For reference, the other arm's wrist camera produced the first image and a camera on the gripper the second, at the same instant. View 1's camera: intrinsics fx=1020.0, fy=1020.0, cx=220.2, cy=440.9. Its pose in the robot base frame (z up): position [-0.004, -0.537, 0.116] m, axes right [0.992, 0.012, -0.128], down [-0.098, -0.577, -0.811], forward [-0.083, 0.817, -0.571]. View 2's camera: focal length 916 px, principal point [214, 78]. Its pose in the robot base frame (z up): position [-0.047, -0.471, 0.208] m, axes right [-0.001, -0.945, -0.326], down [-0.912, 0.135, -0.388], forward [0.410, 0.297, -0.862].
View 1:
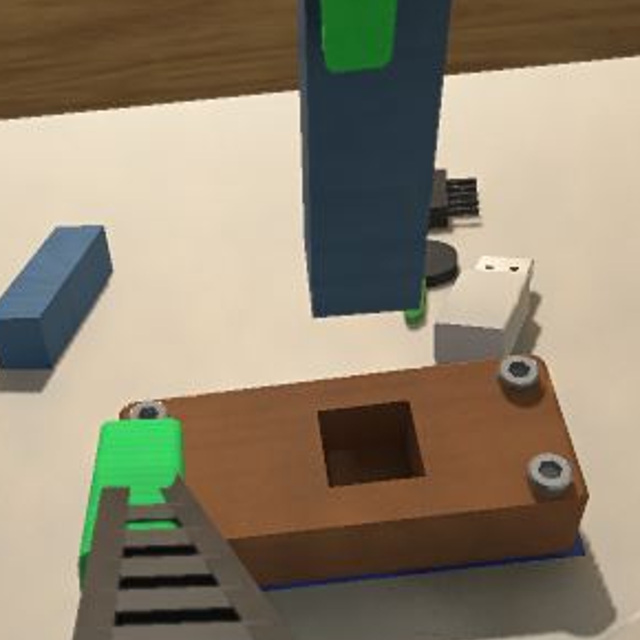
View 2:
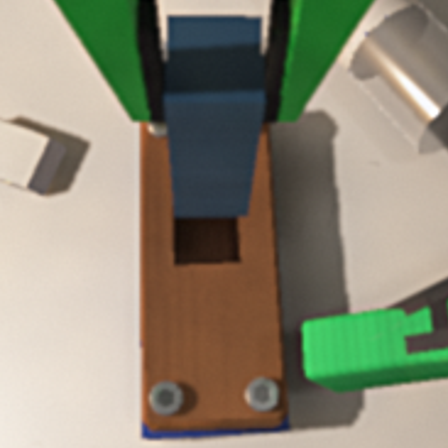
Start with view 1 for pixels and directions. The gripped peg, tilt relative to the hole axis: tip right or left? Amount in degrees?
left, 1°
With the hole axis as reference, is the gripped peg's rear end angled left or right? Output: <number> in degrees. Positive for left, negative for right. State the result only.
-1
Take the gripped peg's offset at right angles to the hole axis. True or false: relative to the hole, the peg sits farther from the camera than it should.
False
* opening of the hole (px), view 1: [369, 442]
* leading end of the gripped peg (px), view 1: [360, 275]
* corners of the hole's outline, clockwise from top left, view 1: [316, 411], [409, 399], [426, 476], [328, 487]
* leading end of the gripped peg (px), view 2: [211, 181]
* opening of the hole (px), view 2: [206, 230]
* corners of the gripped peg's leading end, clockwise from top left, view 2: [175, 147], [246, 148], [247, 216], [174, 216]
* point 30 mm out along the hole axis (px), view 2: [205, 188]
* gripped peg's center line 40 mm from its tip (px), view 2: [213, 87]
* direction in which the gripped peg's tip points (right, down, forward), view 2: [-0.01, 0.44, 0.90]
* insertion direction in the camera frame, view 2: [0.00, 0.42, 0.91]
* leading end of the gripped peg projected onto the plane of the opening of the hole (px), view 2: [211, 237]
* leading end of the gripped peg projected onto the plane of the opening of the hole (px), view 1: [360, 449]
